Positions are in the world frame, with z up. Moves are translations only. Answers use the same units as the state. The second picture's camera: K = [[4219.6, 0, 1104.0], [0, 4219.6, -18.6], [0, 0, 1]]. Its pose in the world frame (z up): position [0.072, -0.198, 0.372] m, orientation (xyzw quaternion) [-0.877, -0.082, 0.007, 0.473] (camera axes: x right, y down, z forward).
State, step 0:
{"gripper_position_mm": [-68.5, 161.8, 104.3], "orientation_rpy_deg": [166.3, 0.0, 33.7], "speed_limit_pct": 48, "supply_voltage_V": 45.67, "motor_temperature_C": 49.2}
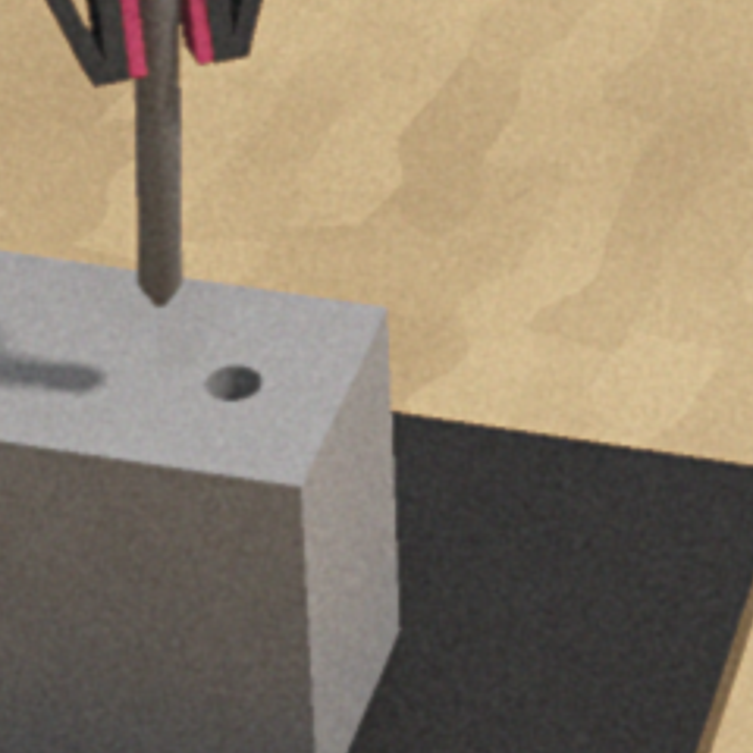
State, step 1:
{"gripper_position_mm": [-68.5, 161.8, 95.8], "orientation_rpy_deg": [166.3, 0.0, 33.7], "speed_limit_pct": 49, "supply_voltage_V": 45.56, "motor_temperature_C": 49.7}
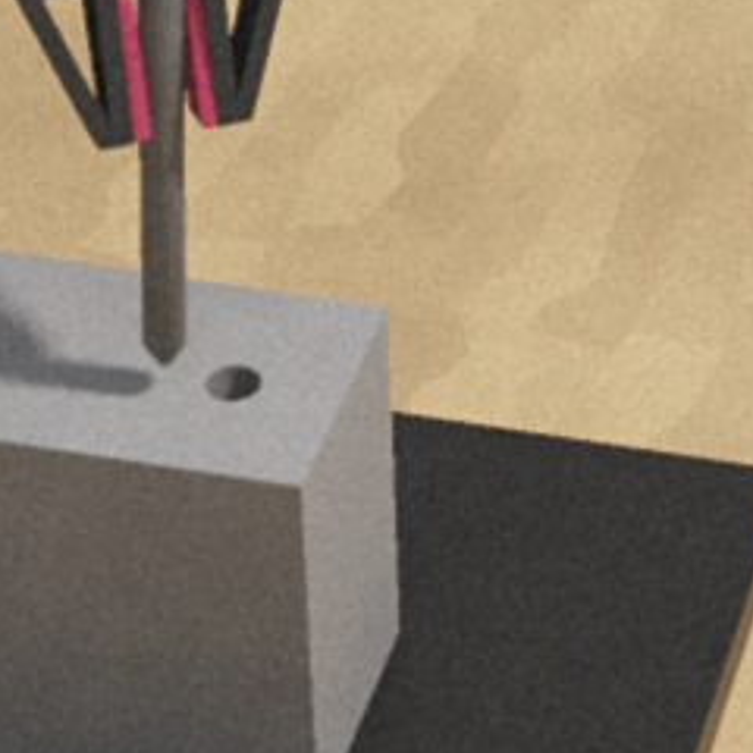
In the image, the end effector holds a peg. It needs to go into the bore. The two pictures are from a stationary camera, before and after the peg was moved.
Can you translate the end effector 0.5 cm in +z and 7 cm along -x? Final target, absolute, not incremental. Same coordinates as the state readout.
[-138.5, 161.8, 100.8]
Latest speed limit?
49%
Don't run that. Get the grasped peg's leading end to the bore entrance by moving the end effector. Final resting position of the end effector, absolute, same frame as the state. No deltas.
[-61.3, 164.1, 92.3]
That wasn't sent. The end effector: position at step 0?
[-68.5, 161.8, 104.3]
